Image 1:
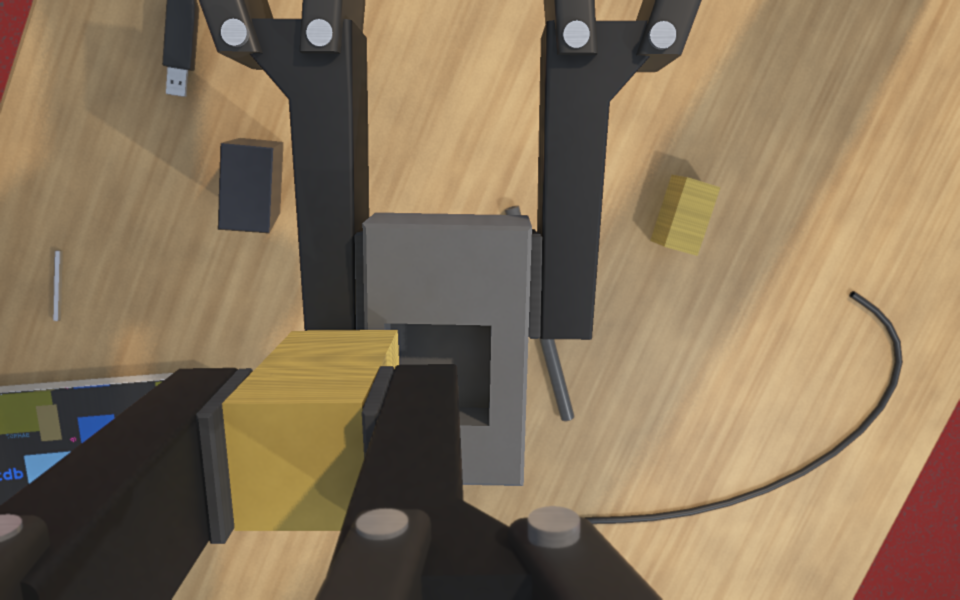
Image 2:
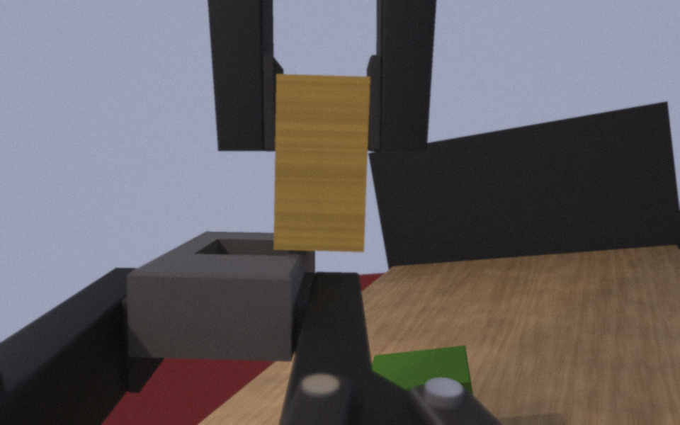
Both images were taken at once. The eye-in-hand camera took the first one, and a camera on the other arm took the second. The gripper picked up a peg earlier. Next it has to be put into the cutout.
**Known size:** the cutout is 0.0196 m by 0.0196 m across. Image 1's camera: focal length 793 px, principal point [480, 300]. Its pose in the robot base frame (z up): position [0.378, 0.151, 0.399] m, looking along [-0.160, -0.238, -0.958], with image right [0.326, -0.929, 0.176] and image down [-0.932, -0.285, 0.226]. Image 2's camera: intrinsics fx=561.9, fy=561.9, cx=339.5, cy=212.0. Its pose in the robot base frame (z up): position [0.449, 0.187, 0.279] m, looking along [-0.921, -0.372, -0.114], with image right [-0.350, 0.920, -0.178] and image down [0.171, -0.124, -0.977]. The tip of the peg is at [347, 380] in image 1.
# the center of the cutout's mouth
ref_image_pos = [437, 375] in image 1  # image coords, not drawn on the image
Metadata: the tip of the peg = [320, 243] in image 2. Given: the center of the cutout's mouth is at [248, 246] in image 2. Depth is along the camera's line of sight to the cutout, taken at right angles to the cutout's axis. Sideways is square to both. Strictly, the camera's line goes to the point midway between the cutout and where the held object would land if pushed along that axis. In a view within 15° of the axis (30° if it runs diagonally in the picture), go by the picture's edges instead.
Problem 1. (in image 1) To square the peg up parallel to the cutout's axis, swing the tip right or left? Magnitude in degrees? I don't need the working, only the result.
1 degree left

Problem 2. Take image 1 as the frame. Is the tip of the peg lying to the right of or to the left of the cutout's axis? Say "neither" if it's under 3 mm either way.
left

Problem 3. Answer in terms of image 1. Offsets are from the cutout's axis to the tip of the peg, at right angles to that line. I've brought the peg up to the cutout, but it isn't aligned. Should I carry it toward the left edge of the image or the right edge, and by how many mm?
The right edge, 15 mm

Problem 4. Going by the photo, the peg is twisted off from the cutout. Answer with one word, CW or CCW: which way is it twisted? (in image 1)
CCW

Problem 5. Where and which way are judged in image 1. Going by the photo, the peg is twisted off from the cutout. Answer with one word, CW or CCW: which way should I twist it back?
CW

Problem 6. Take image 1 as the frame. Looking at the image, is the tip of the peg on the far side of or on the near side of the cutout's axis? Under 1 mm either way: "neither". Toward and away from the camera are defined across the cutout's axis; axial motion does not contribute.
far side

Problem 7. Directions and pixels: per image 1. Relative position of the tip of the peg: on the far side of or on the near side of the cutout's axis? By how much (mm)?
7 mm to the far side
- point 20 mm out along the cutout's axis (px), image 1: [428, 416]
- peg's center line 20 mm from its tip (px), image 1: [323, 422]
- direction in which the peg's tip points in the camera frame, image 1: [0.03, -0.23, 0.97]
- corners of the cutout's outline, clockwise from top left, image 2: [193, 253], [217, 238], [296, 240], [285, 255]
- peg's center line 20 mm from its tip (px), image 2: [322, 155]
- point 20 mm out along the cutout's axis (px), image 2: [248, 159]
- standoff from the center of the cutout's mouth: 1 mm
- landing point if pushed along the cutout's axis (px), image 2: [320, 247]
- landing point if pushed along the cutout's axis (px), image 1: [348, 379]
